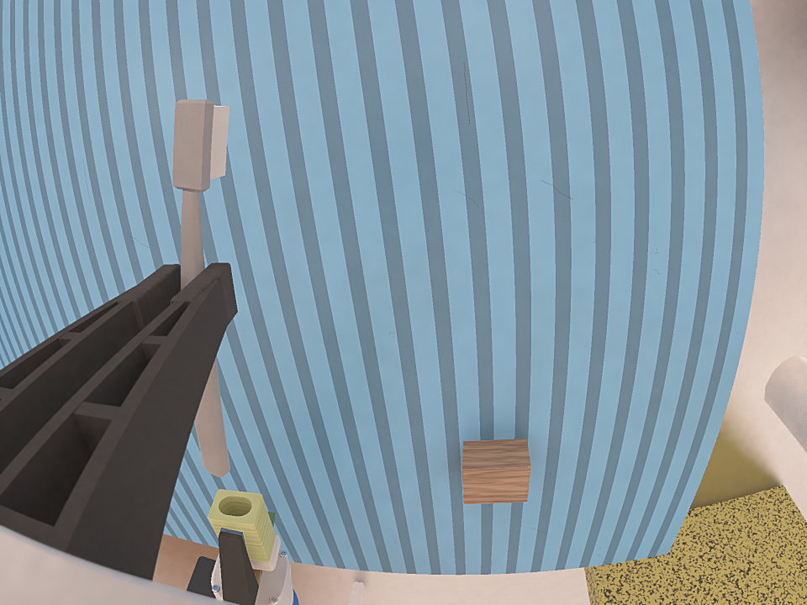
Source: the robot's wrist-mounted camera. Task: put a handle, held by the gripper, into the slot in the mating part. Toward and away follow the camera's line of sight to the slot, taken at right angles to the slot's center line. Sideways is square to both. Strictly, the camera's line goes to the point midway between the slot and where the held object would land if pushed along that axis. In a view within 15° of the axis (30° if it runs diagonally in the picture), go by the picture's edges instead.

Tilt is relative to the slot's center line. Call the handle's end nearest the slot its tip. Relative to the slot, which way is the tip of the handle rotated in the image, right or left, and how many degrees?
Left, 6 degrees
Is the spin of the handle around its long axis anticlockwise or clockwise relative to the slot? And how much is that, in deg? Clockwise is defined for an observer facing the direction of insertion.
Clockwise, 14 degrees
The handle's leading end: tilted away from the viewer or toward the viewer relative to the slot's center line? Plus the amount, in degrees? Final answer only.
Away, 6 degrees
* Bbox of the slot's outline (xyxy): [218, 496, 251, 516]
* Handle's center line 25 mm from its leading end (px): (210, 431)
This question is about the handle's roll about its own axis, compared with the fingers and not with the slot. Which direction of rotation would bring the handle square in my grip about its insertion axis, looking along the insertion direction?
Counterclockwise
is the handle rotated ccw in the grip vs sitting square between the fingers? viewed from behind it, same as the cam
no
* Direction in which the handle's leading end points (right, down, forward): [-0.15, 0.89, 0.44]
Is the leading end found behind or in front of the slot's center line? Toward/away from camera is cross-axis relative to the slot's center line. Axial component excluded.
In front
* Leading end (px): (217, 472)
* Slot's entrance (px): (235, 506)
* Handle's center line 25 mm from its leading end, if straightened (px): (202, 429)
